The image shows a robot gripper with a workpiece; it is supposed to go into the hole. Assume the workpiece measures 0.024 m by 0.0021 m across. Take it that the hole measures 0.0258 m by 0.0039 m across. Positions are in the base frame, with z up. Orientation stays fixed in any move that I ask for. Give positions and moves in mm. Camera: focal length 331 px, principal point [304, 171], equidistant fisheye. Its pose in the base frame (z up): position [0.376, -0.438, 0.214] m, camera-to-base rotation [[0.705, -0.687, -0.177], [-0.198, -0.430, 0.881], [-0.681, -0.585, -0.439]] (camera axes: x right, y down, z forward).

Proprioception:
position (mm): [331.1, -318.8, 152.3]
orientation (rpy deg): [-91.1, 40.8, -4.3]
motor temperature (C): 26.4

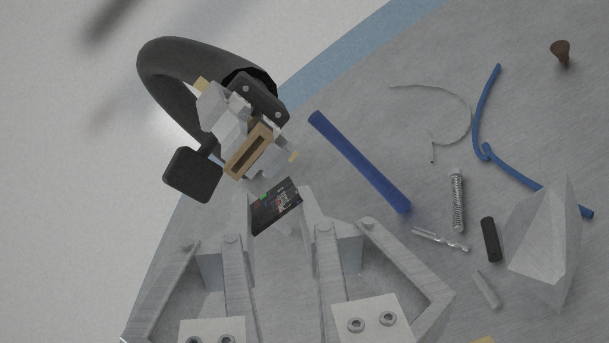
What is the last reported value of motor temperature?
26.4 C
